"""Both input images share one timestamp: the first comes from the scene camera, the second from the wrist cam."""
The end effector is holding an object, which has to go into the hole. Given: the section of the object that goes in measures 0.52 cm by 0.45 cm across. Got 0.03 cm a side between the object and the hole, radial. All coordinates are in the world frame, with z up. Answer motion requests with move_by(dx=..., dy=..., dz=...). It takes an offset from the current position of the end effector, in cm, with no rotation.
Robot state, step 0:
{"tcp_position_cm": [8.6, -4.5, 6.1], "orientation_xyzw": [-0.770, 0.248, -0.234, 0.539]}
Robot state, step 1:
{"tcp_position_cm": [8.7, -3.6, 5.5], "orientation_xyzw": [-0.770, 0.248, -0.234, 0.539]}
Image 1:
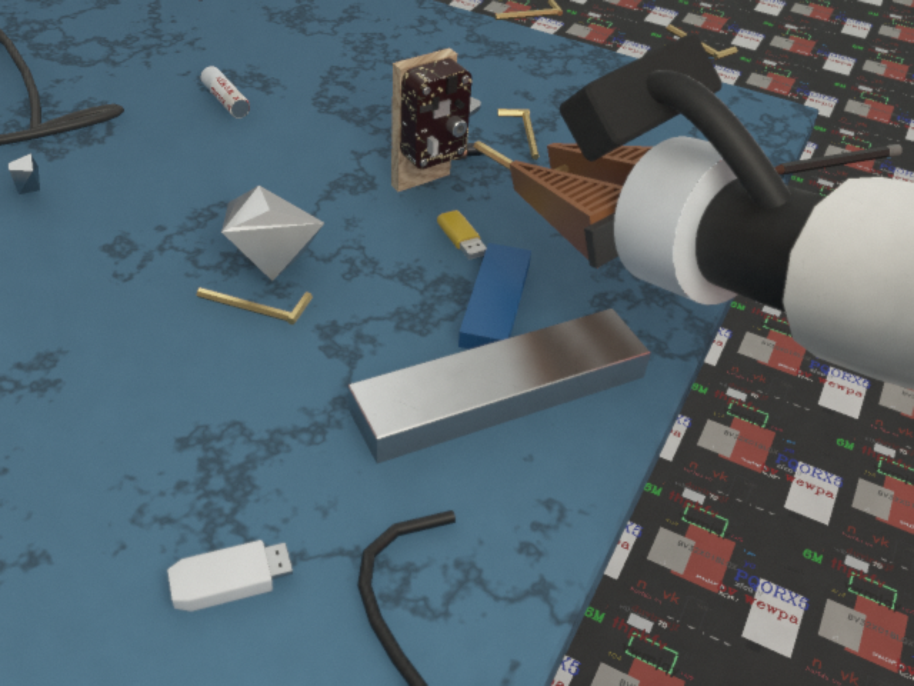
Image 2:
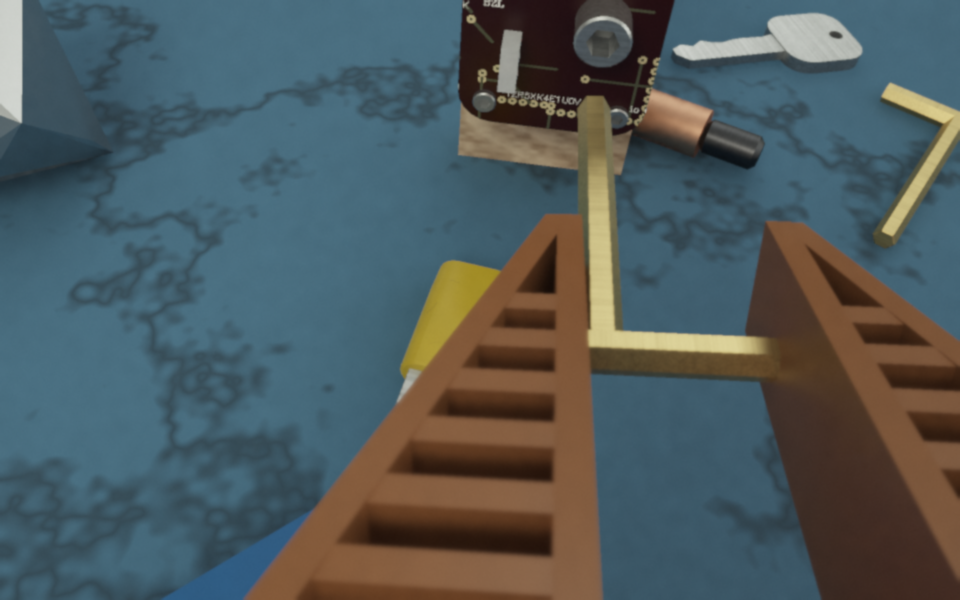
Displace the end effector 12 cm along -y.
move_by(dx=0.0, dy=-12.0, dz=0.0)
